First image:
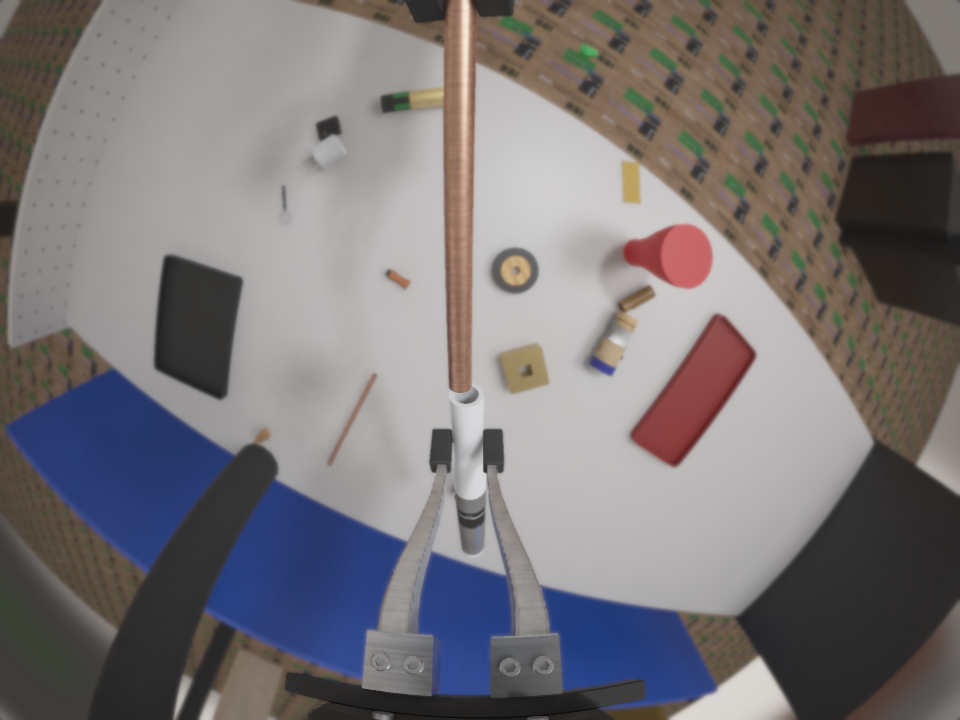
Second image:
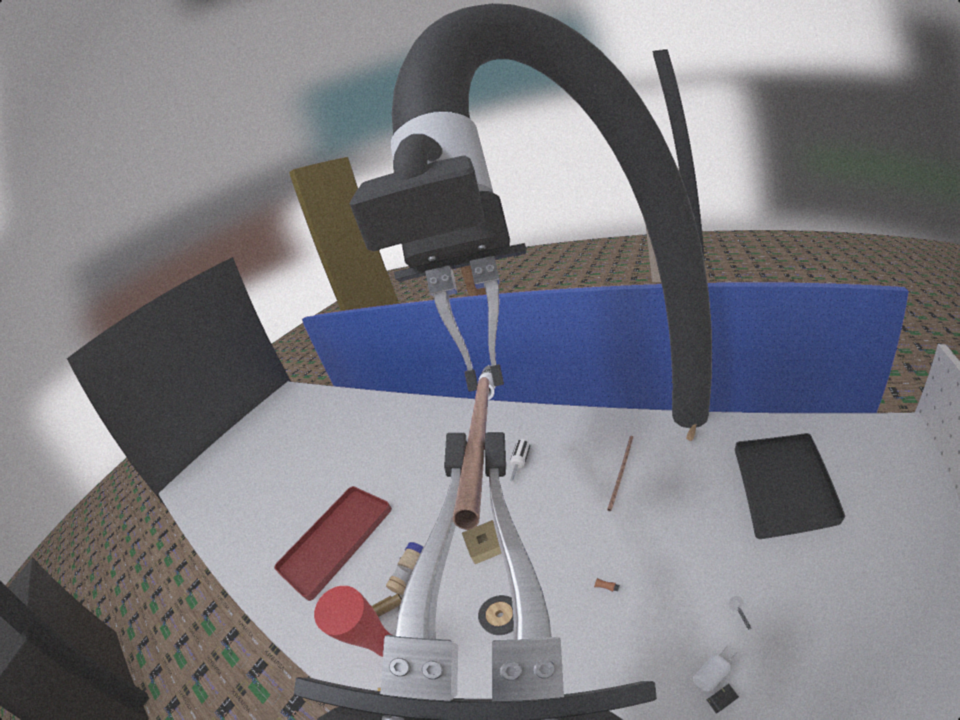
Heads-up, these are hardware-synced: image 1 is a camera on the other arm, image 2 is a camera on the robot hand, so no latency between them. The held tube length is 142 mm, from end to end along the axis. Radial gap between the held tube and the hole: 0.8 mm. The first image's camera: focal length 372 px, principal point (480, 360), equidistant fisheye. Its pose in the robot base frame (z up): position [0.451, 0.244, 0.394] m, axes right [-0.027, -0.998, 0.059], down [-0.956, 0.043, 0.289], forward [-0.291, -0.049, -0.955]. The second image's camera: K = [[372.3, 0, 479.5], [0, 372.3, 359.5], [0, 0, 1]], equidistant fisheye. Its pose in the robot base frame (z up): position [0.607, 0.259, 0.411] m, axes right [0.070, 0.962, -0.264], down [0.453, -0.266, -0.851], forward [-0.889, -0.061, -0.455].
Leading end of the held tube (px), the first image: (460, 385)
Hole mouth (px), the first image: (466, 394)
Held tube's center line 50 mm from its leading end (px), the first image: (458, 203)
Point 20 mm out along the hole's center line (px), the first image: (464, 345)
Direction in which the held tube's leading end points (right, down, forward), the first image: [-0.02, 0.82, 0.57]
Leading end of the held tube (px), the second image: (484, 382)
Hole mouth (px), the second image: (485, 392)
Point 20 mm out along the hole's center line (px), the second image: (484, 396)
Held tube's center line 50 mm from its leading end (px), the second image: (480, 406)
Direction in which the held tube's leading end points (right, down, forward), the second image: [0.04, -0.18, 0.98]
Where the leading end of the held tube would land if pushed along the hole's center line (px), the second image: (484, 379)
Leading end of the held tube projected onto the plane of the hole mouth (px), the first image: (461, 412)
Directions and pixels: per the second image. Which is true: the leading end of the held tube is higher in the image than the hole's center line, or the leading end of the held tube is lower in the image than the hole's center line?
Higher
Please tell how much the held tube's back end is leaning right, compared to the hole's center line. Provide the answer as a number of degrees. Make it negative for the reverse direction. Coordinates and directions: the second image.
0
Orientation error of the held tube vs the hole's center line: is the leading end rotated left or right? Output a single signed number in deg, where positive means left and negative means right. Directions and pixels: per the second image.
0
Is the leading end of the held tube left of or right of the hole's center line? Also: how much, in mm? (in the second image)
Left, 0.4 mm
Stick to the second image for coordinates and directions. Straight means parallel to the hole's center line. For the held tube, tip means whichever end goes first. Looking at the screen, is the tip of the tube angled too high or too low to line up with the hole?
Too high
